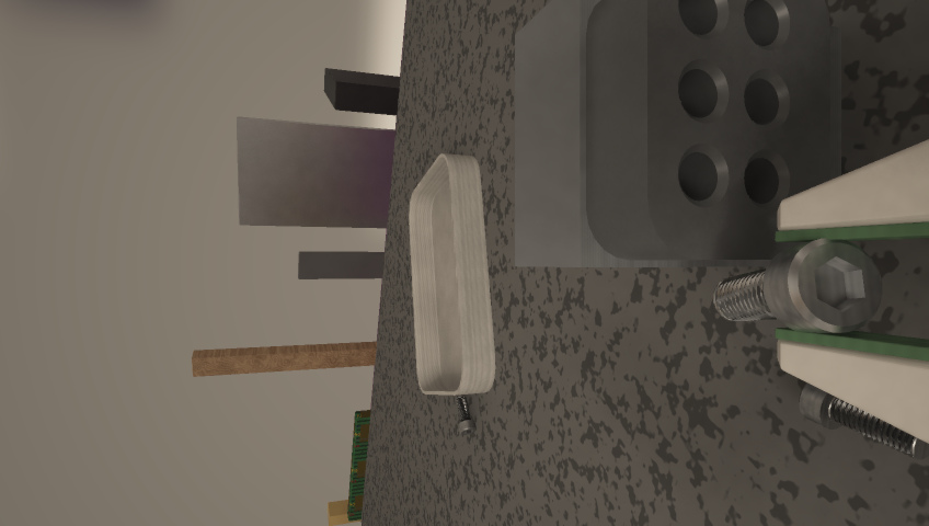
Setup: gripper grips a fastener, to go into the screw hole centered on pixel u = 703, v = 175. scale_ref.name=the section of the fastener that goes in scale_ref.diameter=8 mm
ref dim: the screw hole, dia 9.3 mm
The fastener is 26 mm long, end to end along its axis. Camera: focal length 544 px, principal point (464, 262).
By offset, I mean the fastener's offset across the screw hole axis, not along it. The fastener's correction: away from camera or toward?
Away from the camera.
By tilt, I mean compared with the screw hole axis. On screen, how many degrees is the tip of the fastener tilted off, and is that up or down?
9°, down
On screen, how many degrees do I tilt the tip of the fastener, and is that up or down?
9°, up
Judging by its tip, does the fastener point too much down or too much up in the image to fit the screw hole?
down
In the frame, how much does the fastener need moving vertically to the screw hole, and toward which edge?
22.8 mm, toward the top edge
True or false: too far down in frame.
True
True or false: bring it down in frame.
False
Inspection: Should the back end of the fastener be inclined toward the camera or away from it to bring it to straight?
The back end should be inclined 18° away from the camera.
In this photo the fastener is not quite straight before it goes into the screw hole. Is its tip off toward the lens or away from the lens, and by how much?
Away from the lens, 18°
